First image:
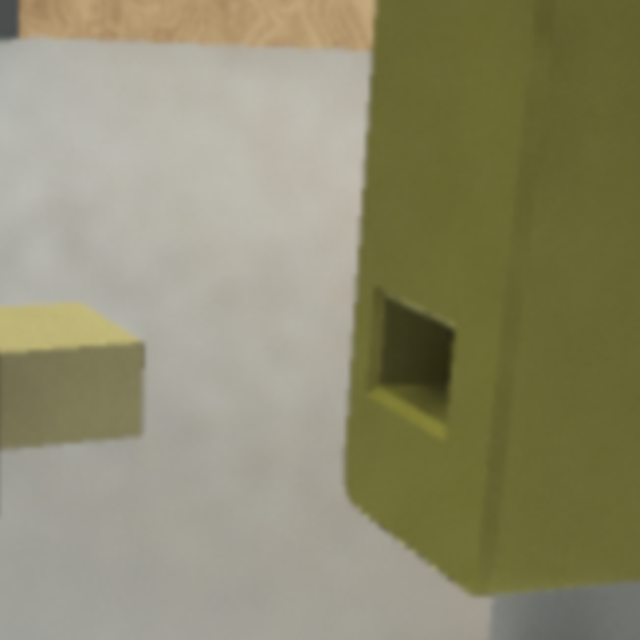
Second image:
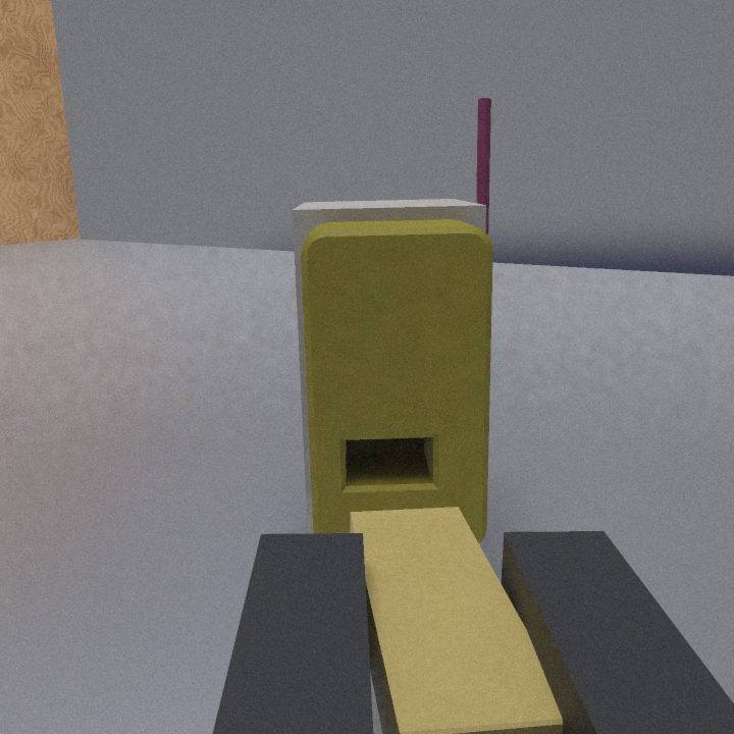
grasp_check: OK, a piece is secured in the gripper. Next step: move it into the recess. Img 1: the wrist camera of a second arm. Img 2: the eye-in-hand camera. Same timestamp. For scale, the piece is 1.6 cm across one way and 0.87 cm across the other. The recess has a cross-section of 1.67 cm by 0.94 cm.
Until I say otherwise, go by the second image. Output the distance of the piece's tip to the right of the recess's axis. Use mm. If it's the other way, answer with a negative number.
0.4
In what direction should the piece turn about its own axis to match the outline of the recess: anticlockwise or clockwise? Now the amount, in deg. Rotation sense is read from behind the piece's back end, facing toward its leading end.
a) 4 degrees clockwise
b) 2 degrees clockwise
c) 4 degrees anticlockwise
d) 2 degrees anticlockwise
d
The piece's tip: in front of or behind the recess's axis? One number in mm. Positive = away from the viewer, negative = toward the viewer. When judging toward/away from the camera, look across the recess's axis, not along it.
-1.0
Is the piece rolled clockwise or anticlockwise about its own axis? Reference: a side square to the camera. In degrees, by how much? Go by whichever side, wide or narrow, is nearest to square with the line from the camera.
19 degrees clockwise
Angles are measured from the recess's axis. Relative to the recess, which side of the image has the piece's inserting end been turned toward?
Left
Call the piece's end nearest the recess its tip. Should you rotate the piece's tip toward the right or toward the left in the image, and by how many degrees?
Toward the right, 5°
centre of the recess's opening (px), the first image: (408, 360)
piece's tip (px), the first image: (112, 367)
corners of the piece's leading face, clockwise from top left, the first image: (83, 301), (146, 341), (143, 436), (82, 390)
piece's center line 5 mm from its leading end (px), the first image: (62, 371)
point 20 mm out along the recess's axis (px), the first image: (215, 371)
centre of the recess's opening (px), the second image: (389, 463)
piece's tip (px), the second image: (403, 535)
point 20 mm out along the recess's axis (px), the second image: (397, 511)
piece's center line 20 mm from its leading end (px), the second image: (431, 613)
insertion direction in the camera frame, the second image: [-0.03, -0.25, 0.97]
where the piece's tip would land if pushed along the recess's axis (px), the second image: (391, 458)
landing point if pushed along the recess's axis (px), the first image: (410, 350)
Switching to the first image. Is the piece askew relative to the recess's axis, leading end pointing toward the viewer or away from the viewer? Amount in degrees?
5 degrees away
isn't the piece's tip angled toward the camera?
no
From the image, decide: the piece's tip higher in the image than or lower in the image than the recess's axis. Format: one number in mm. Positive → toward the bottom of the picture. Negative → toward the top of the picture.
-1.0
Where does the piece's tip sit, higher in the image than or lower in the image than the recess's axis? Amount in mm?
1.0 mm higher
